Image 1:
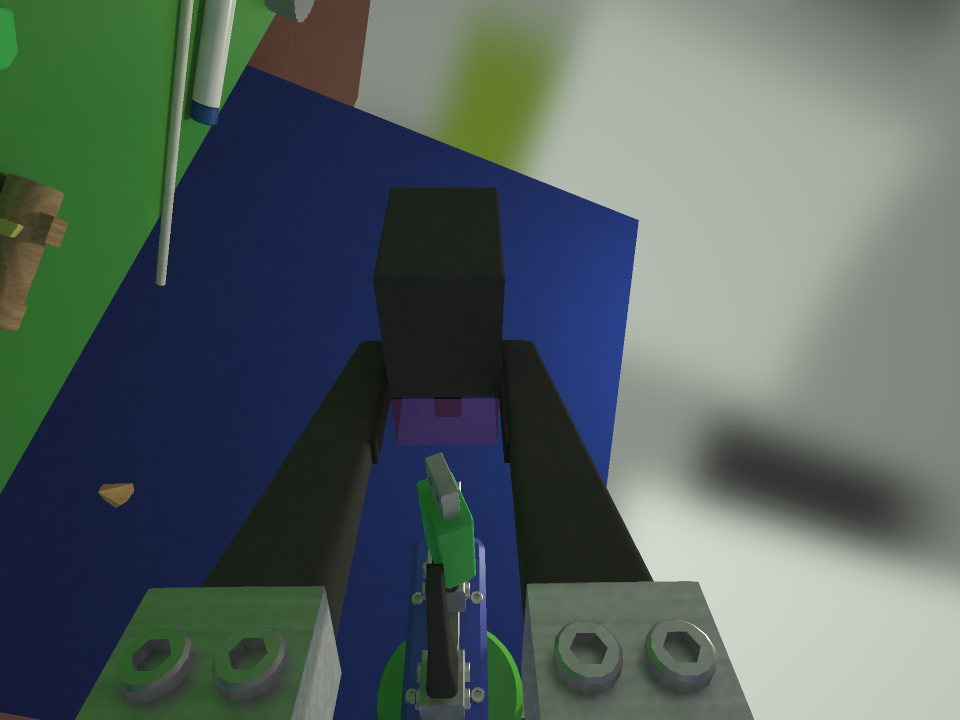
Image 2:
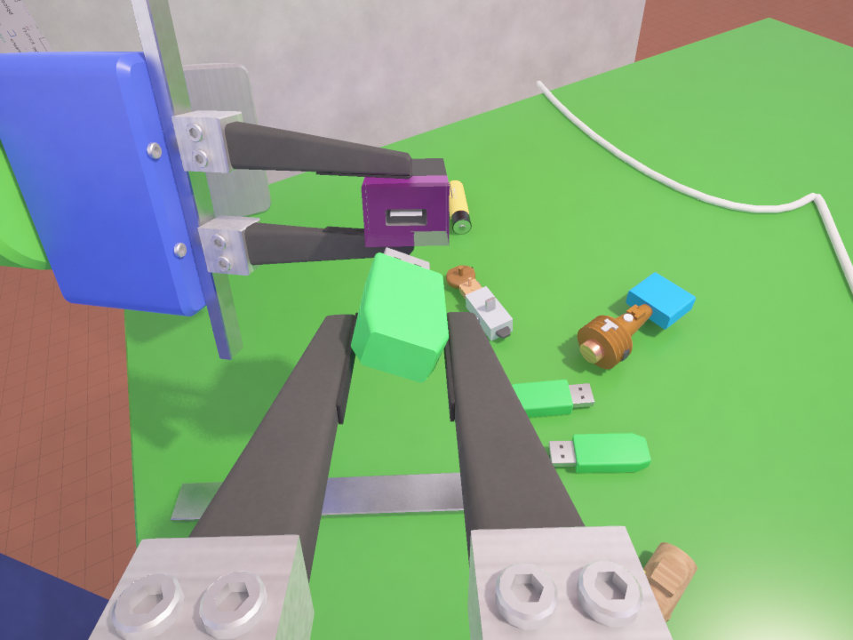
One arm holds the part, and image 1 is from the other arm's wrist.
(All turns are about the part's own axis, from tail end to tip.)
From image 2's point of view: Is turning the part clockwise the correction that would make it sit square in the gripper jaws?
No

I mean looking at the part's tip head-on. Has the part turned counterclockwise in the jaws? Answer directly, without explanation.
Yes

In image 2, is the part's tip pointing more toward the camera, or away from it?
Away

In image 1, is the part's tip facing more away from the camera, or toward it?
Toward

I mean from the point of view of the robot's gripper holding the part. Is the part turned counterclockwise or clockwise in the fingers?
Clockwise
